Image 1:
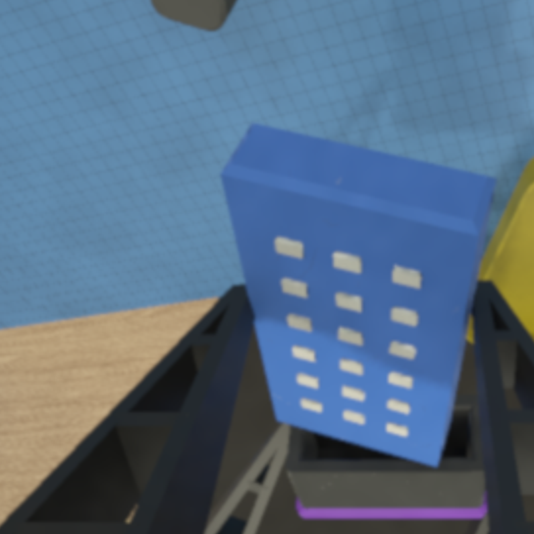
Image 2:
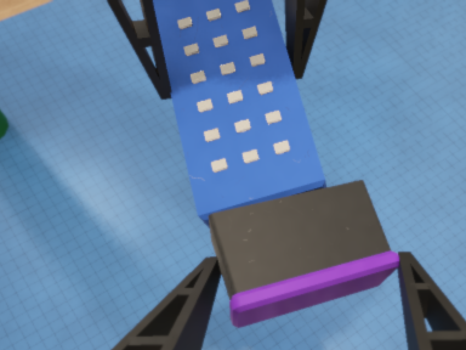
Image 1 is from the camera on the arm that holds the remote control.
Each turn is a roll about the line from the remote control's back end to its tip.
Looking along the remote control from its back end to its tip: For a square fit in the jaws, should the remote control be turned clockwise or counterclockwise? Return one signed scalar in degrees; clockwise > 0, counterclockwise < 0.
-16
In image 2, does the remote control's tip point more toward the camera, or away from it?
Toward
